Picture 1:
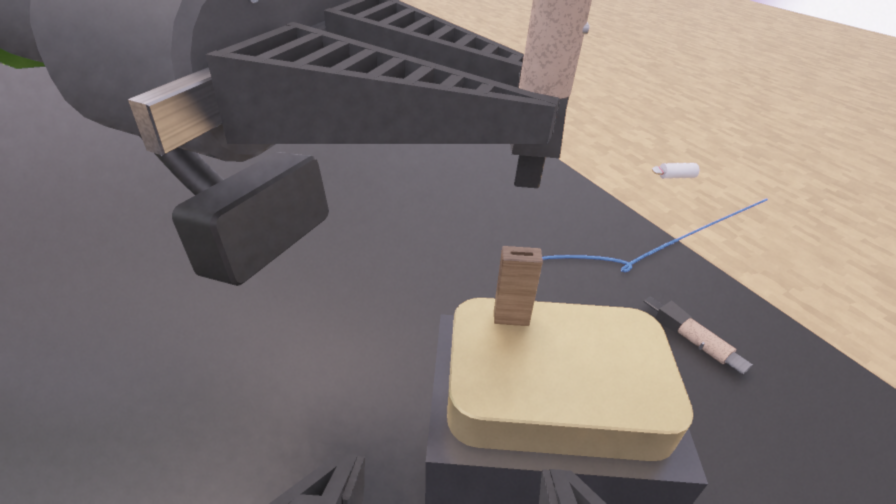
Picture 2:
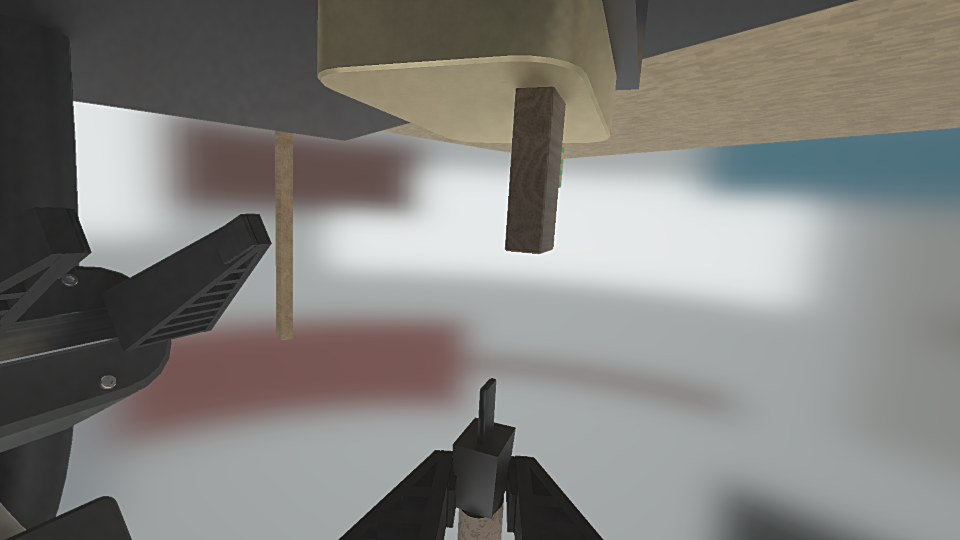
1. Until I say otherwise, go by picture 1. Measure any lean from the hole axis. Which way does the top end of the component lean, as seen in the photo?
Right
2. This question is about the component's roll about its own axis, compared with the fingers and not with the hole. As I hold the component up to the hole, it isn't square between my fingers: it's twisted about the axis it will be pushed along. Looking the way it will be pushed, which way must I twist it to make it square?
Clockwise
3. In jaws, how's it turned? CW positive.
-19.0°
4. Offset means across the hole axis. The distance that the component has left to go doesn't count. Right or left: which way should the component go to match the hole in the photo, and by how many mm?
Right, 2.2 mm
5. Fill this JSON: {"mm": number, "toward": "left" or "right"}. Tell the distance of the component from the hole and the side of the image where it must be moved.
{"mm": 2.2, "toward": "right"}
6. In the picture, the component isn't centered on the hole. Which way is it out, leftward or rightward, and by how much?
Leftward, 2.2 mm
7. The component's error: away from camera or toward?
Toward the camera.
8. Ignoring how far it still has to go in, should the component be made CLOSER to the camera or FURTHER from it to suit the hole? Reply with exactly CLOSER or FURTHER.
FURTHER
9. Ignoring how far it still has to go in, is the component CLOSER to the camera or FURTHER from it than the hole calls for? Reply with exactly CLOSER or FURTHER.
CLOSER
